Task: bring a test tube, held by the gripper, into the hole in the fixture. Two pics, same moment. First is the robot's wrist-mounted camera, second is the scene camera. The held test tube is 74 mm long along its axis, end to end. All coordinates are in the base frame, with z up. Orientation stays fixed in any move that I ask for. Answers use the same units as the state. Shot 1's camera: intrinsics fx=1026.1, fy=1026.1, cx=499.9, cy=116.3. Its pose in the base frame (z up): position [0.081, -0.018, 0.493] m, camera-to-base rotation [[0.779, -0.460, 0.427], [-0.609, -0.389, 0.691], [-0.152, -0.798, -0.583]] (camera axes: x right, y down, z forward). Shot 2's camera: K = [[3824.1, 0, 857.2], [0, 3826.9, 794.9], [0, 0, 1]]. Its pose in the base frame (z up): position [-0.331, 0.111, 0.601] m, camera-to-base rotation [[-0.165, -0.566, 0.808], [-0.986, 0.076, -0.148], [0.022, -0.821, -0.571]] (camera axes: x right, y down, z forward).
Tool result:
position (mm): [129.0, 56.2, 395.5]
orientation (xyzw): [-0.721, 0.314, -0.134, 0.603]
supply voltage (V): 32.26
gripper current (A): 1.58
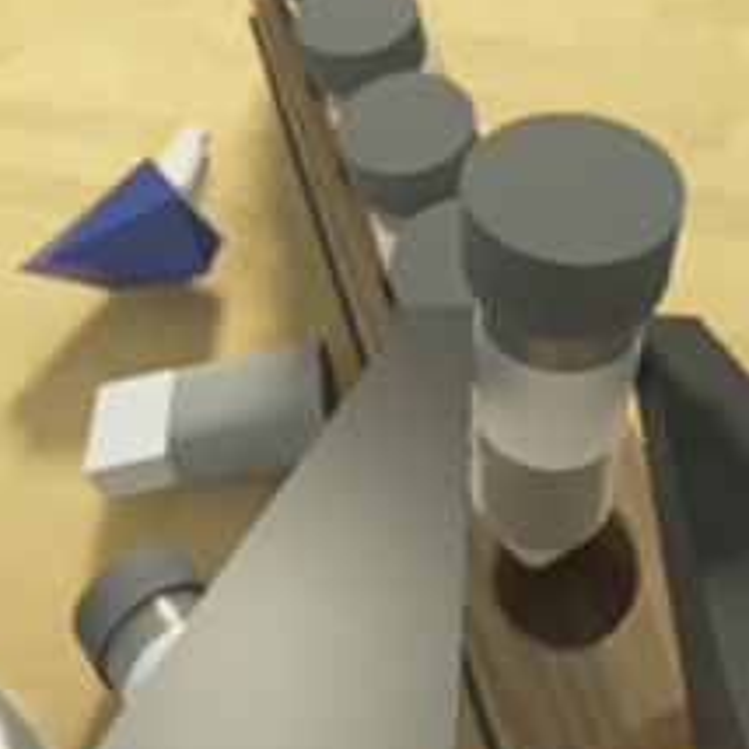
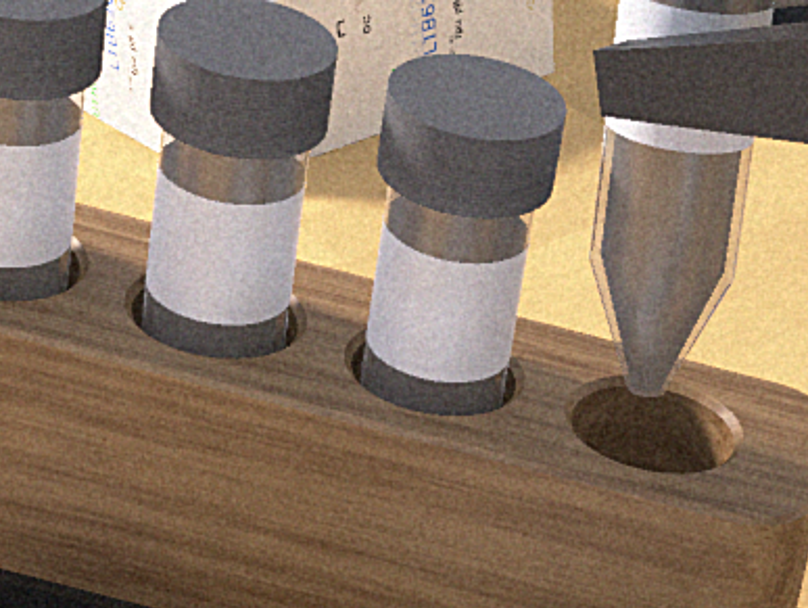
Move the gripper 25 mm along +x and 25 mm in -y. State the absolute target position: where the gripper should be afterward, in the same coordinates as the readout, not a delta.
[154.0, 31.2, 395.5]
